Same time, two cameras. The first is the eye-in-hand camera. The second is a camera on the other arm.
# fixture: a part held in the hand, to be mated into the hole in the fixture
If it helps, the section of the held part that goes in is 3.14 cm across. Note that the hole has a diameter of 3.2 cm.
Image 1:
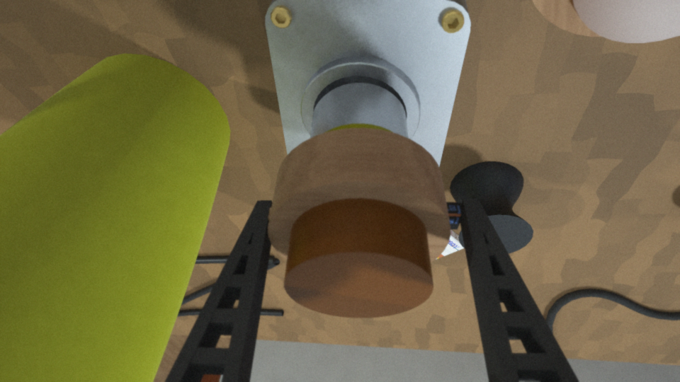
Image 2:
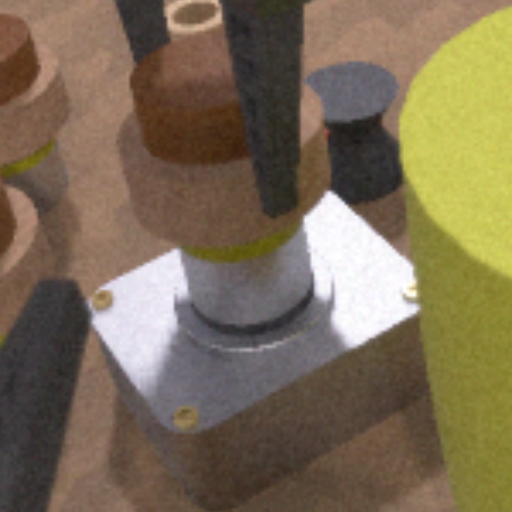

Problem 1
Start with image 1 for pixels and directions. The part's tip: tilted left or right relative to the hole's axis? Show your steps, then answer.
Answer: Tip at (359, 119)
50 mm back along its center line: (358, 247)
If it were straight, that would be at (343, 241)
The difference has a component of 15.6 px right
At about 3.89 px/mm, that's 15.6 / 3.89 = 4.0 mm
Its tail end leans asin(4.0 / 50) = 5° that way, so its tip points left
Final answer: Left
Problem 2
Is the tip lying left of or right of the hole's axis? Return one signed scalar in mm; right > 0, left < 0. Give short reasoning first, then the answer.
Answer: Tip at (359, 119), hole at (359, 117)
Gap along the axis ≈ 1.5 mm
Pushed straight in, it lands at (359, 116)
Its miss has a component of 0.1 px left
Scale that way ≈ 2.93 px/mm
Offset = 0.1 / 2.93 = 0.0 mm
Final answer: 0.0
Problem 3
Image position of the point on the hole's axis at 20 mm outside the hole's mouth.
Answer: (354, 157)
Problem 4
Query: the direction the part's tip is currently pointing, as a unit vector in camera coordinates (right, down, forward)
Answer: [0.03, -0.78, 0.63]
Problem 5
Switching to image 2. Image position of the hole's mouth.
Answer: (252, 289)
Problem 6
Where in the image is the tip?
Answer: (251, 285)
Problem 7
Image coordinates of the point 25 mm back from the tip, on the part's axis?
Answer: (234, 204)
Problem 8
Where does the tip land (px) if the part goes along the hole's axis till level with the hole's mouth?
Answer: (252, 289)
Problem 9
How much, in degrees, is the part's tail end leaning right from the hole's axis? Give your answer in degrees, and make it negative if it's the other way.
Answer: +1
